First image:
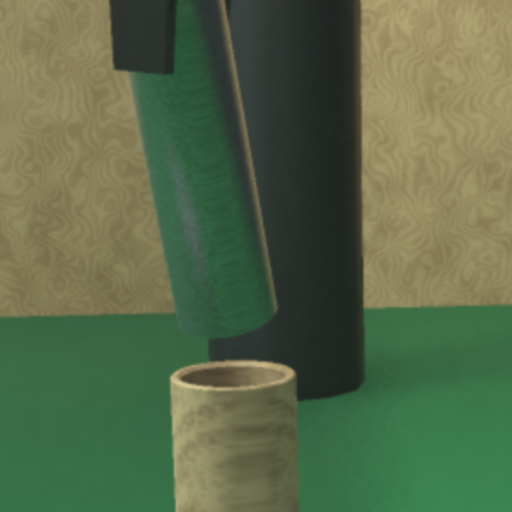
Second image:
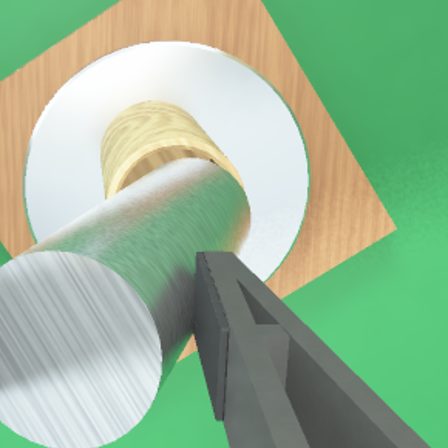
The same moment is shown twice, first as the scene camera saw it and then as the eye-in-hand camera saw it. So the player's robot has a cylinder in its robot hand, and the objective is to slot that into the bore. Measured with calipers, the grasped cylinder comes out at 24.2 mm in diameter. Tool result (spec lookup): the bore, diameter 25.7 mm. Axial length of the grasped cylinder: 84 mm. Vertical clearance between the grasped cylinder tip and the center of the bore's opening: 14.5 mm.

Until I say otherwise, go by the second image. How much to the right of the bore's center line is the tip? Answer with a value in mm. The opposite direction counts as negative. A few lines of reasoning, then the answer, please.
Tip at (190, 217), bore at (176, 207)
Gap along the axis ≈ 14.5 mm
Pushed straight in, it lands at (182, 201)
Its miss has a component of 6.1 px right
Scale that way ≈ 4.62 px/mm
Offset = 6.1 / 4.62 = 1.3 mm
Final answer: +1.3

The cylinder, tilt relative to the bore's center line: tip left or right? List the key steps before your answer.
Tip at (190, 217)
50 mm back along its center line: (130, 279)
If it were straight, that would be at (228, 299)
The difference has a component of 97.0 px left
At about 6.66 px/mm, that's 97.0 / 6.66 = 14.6 mm
Its tail end leans asin(14.6 / 50) = 17° that way, so its tip points right
Final answer: Right

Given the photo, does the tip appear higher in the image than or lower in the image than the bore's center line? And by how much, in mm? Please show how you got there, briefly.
Tip at (190, 217), bore at (176, 207)
Gap along the axis ≈ 14.5 mm
Pushed straight in, it lands at (182, 201)
Its miss has a component of 6.2 px toward the top of the picture
Scale that way ≈ 4.49 px/mm
Offset = 6.2 / 4.49 = 1.4 mm
Final answer: Higher, 1.4 mm

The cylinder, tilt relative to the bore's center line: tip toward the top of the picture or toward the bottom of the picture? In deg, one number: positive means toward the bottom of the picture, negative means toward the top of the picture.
+3
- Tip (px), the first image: (227, 314)
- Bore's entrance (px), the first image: (233, 374)
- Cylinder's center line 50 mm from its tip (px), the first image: (190, 119)
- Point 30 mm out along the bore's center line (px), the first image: (229, 251)
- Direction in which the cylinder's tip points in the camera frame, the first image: [0.13, 0.86, 0.49]
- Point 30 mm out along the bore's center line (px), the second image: (192, 245)
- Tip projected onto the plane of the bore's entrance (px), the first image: (229, 372)

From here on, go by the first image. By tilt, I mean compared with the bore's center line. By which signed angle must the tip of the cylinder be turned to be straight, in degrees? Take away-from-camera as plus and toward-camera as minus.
-15°

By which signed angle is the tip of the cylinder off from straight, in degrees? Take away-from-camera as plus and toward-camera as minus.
+15°
